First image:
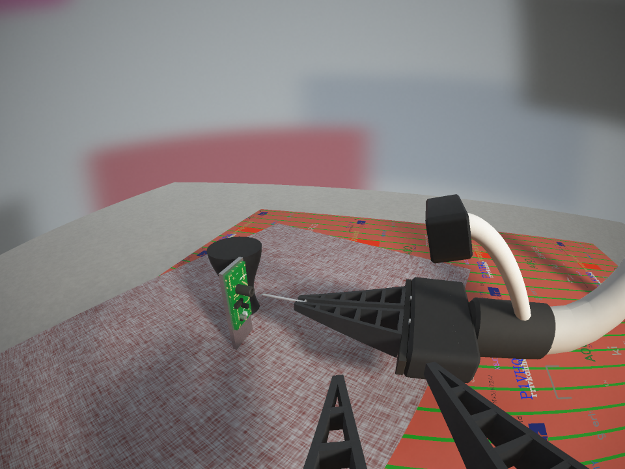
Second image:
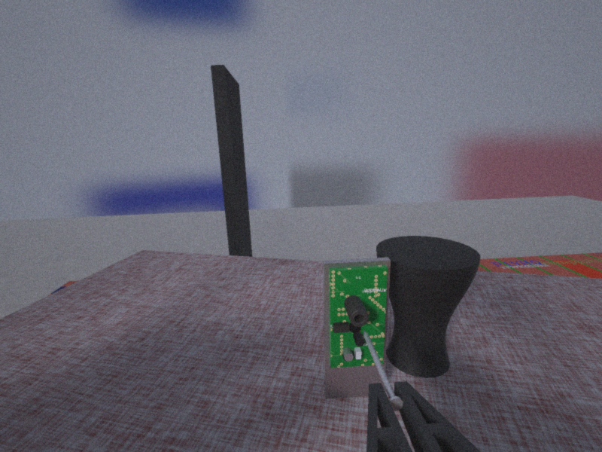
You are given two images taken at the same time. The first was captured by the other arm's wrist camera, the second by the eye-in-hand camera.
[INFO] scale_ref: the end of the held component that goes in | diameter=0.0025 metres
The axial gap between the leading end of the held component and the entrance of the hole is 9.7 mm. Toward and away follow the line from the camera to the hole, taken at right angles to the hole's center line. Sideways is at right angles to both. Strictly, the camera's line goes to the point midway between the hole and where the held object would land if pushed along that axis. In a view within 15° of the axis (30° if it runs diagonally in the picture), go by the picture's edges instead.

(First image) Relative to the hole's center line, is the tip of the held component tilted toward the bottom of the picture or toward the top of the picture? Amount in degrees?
0 degrees

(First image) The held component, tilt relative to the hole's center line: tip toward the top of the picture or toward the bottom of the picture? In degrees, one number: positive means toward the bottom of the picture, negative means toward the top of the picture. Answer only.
0

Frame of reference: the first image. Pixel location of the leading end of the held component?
(261, 294)

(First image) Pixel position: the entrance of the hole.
(252, 291)

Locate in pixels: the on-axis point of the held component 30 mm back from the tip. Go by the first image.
(290, 299)

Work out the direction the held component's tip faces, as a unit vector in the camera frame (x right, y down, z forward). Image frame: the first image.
[-0.95, -0.10, 0.29]

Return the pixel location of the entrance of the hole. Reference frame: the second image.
(359, 318)

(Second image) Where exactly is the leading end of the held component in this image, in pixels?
(364, 330)

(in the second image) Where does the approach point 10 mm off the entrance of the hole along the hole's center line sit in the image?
(364, 330)

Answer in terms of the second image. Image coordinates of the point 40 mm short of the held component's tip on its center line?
(391, 394)

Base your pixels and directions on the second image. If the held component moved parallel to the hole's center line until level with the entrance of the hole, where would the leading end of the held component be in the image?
(359, 319)

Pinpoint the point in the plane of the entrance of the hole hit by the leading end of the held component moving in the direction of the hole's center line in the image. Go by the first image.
(252, 292)
